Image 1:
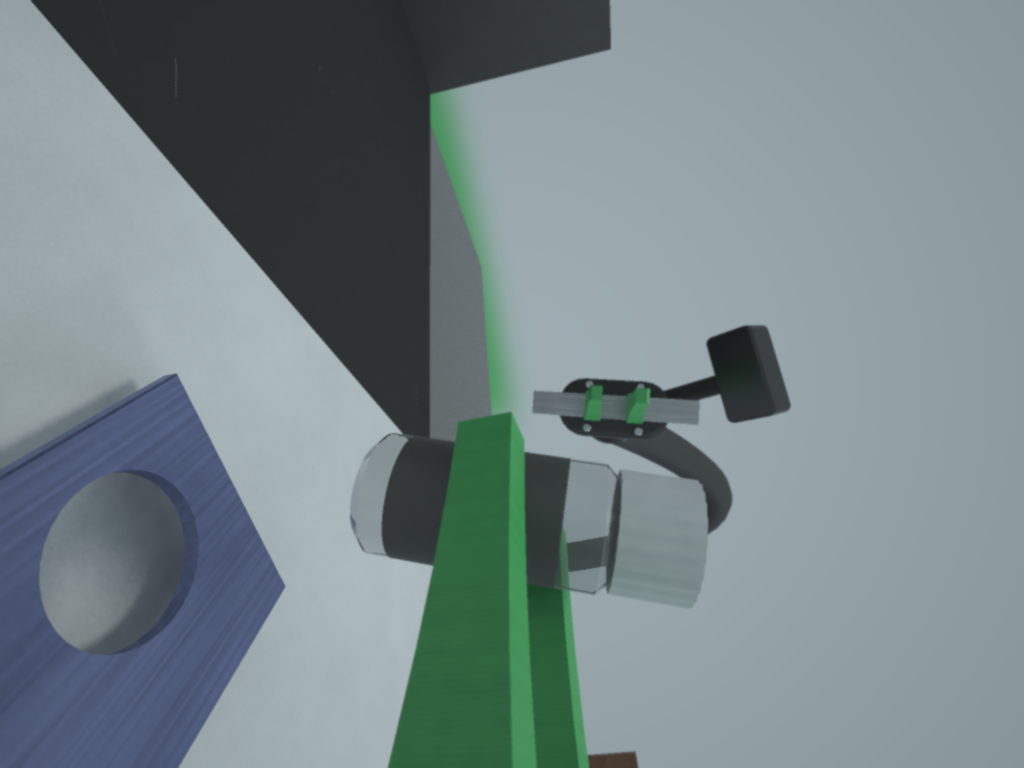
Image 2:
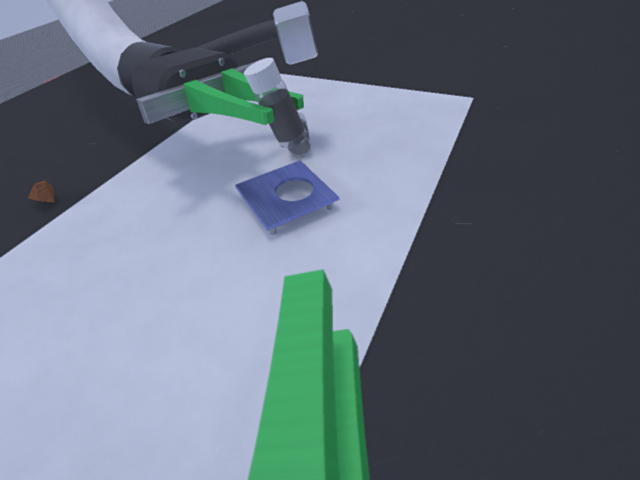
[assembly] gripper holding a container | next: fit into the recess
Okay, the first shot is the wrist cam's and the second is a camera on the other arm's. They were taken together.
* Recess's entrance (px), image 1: [132, 556]
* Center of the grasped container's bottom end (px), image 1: [372, 490]
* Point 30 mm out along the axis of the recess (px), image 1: [292, 534]
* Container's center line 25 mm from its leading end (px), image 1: [516, 513]
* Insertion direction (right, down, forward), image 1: [-0.98, 0.17, 0.12]
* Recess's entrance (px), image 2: [294, 188]
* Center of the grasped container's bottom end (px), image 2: [294, 140]
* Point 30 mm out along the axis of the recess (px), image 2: [289, 154]
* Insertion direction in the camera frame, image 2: [0.07, 0.71, 0.70]
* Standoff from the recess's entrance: 43.1 mm
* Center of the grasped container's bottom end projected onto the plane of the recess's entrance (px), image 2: [300, 191]
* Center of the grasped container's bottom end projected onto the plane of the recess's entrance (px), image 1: [149, 523]
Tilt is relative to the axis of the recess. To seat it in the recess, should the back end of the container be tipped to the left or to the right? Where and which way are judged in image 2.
right
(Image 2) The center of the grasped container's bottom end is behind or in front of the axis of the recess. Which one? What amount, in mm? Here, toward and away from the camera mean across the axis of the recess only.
In front, 4.4 mm
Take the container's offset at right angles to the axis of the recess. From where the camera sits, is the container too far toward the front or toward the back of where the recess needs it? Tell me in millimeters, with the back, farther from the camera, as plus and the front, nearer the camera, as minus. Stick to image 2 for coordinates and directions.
-4.4 mm
